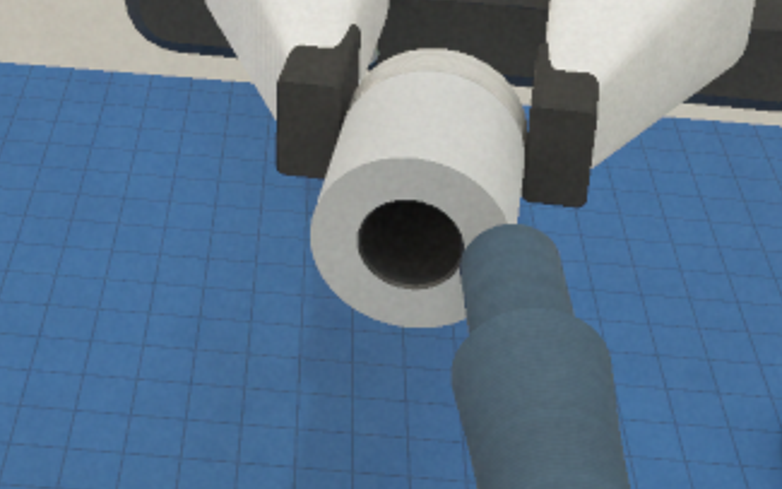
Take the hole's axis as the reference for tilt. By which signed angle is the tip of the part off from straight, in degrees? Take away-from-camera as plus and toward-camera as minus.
+2°
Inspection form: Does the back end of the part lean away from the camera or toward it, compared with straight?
The back end leans 2° toward the camera.
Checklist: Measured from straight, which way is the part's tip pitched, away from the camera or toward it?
The tip is pitched 2° away from the camera.
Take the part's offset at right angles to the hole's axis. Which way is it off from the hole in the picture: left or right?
Right
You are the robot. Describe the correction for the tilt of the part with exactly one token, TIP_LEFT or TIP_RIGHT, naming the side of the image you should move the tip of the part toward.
TIP_RIGHT
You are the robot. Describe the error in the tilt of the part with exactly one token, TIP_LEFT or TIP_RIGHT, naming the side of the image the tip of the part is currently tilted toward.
TIP_LEFT
